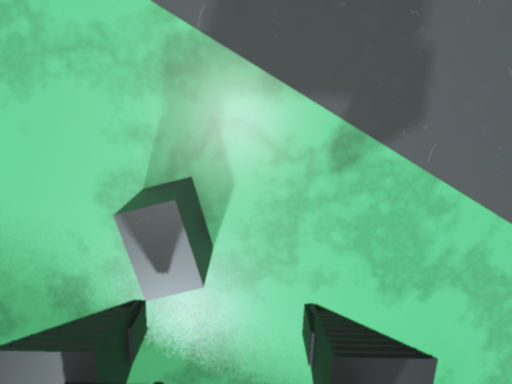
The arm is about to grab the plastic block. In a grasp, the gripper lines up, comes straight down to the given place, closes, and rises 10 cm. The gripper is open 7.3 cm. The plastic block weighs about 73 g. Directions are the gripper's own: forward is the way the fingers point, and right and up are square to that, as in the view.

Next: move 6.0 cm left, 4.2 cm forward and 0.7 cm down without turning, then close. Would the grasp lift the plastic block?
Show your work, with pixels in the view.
Open fingertips: [63, 280] and [189, 283]
Their height above the table: 3.0 cm
Way in: a finger hits the plastic block at [186, 291].
Answer: No.
